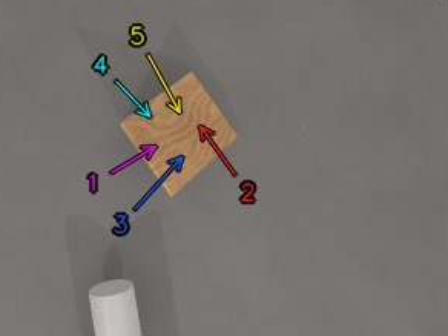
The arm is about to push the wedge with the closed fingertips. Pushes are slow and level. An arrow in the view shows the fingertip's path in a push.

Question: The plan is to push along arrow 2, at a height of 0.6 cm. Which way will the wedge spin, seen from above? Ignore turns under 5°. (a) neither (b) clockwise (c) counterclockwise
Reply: c

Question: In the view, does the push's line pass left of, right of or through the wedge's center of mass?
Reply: Right of it

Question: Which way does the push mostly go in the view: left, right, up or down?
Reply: up

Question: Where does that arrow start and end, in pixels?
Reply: From [234, 174] to [200, 126]
